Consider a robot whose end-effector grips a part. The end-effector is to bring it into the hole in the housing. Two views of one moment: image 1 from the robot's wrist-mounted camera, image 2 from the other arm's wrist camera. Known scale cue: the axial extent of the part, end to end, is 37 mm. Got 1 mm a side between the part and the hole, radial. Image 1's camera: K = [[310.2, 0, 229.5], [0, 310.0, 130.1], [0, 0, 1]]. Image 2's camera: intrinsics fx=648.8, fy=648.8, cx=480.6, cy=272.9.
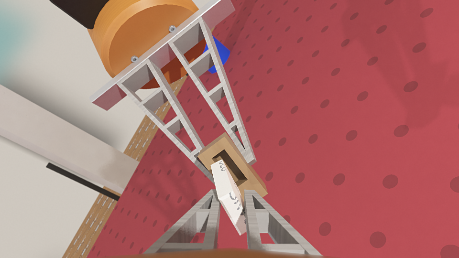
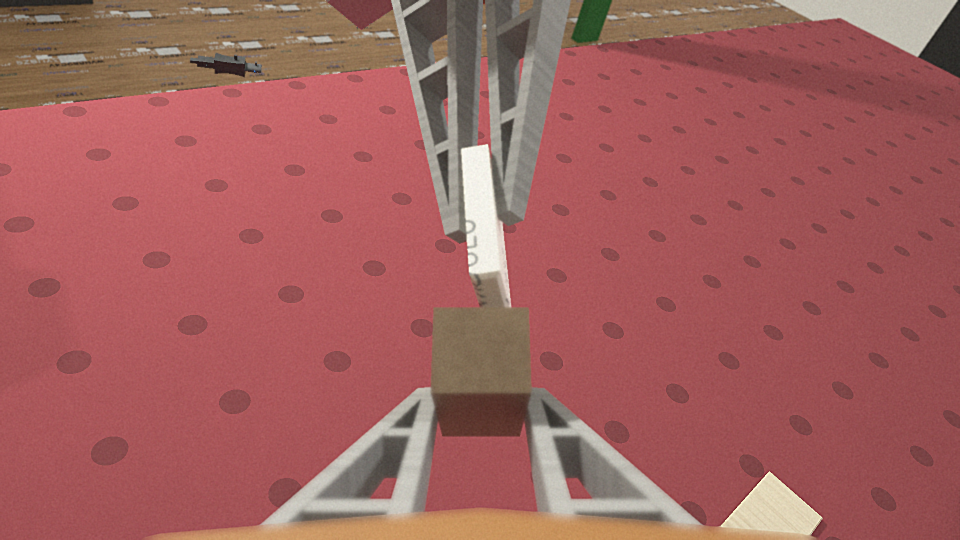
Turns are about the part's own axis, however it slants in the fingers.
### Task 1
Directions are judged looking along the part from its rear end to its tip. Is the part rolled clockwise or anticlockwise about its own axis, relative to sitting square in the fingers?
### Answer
anticlockwise
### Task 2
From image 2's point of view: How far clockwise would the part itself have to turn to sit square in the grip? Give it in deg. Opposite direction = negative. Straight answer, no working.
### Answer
-27
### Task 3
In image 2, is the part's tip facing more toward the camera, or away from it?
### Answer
toward
